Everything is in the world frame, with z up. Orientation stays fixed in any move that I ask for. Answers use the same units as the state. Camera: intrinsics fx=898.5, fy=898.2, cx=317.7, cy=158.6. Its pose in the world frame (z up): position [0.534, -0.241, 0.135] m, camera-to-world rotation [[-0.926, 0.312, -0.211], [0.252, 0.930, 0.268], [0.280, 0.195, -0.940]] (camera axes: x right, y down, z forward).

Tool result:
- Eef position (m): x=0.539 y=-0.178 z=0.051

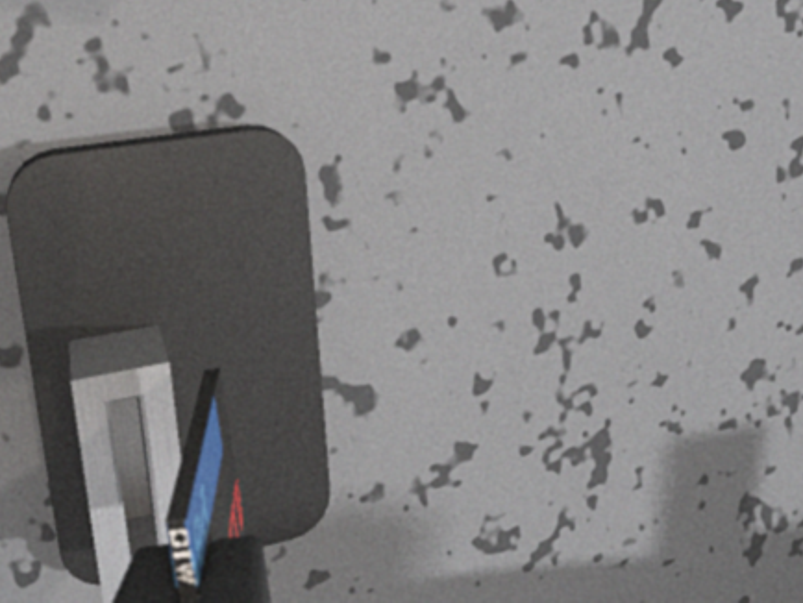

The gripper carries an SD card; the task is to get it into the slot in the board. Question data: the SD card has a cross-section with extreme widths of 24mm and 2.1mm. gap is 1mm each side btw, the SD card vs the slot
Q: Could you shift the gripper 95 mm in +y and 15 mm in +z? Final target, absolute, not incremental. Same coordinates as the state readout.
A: x=0.539 y=-0.083 z=0.066
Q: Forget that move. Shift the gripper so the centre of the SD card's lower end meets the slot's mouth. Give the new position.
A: x=0.552 y=-0.173 z=0.042
